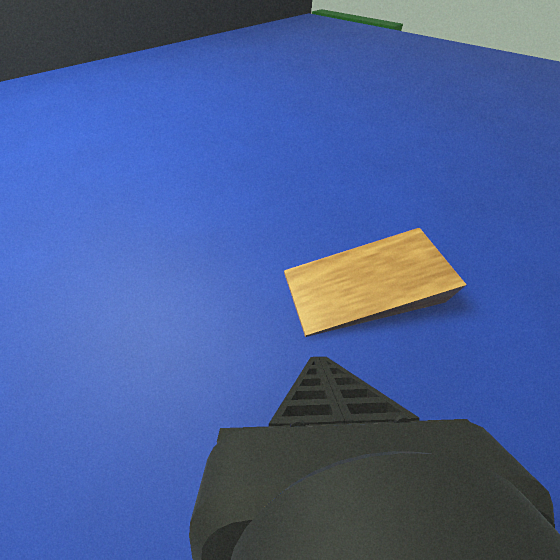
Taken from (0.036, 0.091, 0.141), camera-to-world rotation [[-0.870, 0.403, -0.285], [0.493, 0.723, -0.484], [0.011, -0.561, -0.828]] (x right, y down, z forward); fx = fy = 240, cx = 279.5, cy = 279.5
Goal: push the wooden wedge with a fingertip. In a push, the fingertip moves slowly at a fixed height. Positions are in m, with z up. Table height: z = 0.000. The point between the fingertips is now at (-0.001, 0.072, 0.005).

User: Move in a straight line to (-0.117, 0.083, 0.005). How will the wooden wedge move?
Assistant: It slides along with almost no turn.

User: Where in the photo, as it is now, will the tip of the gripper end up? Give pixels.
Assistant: (469, 293)
